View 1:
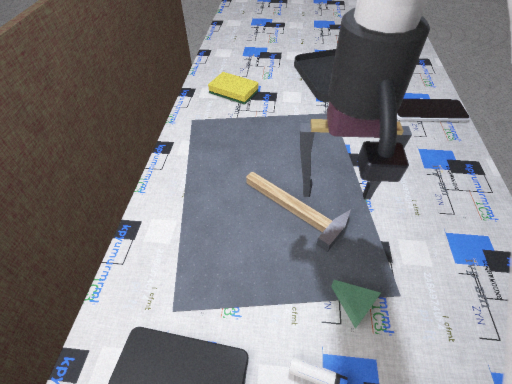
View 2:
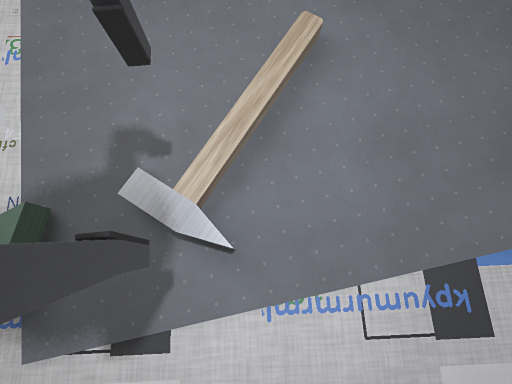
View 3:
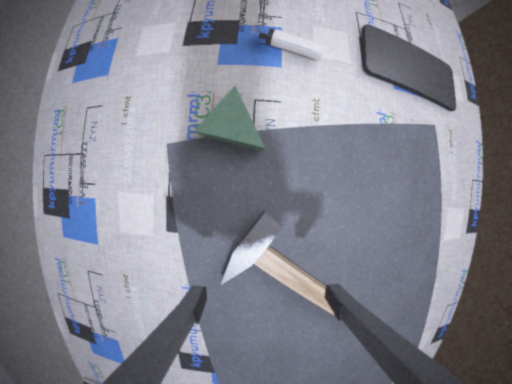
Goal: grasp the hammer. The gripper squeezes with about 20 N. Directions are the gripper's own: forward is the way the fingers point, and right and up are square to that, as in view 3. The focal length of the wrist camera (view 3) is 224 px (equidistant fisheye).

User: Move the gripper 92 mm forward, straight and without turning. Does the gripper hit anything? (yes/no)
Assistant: yes

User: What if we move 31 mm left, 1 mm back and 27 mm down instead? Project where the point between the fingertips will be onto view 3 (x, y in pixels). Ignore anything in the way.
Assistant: (218, 327)

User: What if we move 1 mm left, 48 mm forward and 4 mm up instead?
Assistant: (262, 259)

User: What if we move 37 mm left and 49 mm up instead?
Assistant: (202, 214)

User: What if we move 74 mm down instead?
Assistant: (263, 372)
